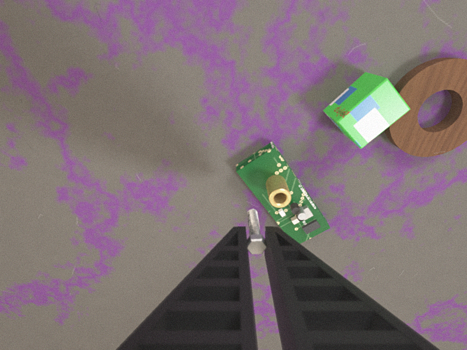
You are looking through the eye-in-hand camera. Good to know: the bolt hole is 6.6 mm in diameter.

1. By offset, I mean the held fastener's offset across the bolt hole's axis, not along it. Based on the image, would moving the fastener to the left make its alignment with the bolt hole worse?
Yes
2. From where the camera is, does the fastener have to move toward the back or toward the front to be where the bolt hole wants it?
front
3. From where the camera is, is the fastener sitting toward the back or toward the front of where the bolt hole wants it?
back
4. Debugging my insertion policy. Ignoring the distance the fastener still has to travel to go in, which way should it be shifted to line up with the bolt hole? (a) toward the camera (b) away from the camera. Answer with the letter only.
a
